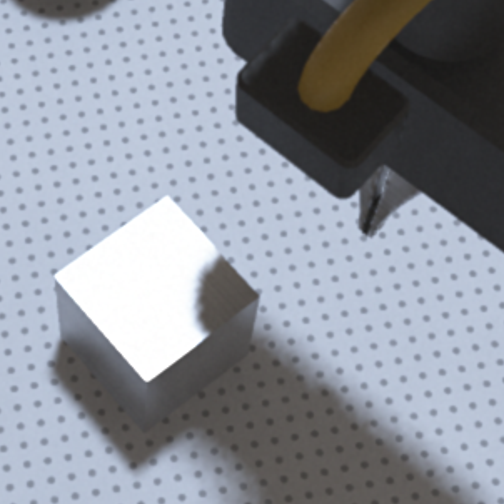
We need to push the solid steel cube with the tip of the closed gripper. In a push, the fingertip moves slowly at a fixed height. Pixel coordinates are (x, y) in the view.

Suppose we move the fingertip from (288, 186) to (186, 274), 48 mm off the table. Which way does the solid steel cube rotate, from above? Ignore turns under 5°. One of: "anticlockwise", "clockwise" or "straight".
straight
